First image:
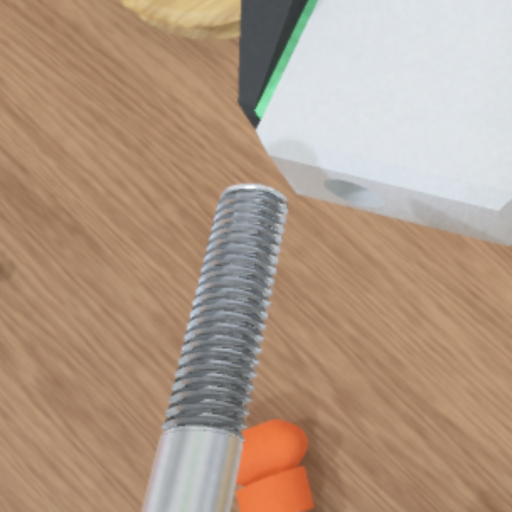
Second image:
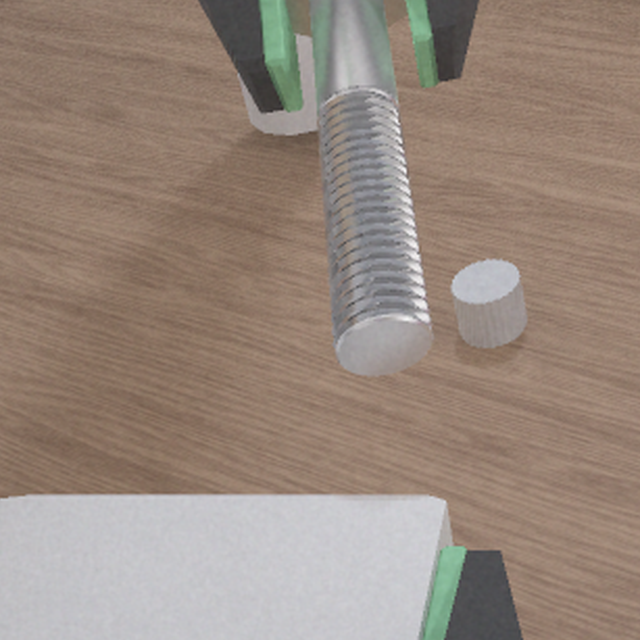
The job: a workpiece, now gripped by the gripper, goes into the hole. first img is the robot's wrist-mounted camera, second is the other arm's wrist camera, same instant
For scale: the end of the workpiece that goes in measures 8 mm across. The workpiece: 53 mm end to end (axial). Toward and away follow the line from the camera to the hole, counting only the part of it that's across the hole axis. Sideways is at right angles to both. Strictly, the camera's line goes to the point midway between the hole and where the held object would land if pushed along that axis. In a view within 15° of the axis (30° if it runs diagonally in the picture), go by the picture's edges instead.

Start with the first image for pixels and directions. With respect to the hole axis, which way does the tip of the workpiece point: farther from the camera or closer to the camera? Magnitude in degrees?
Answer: farther, 16°

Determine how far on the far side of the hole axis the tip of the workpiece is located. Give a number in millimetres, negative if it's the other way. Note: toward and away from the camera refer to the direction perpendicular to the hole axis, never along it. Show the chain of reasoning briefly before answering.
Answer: The first image: tip at (254, 200), hole at (353, 193)
The second image: tip at (384, 348), hole at (312, 551)
Let g be the gap along the axis, d the offset away from the first image's camera, and s the offset to the right in the first image
s ≈ -10.7 mm
In the first image it looks 4.6 mm out along the axis: 0.96 g + 0.29 d + 0.01 s = 4.6
In the second image it looks 0.8 mm across the axis (right is positive): 0.67 d - 0.74 s = 0.8
Solving: g = 8.1 mm, d = -10.6 mm
=> -10.6

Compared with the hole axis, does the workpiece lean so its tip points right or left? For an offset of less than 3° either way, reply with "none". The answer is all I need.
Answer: left
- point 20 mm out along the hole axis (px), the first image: (293, 343)
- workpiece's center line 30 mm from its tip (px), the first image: (194, 474)
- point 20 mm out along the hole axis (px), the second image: (371, 359)
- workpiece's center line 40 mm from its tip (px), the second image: (349, 31)
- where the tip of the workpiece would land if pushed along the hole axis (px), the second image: (359, 432)
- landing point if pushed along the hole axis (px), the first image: (283, 138)

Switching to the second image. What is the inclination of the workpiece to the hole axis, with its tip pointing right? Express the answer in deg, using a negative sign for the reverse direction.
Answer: +19
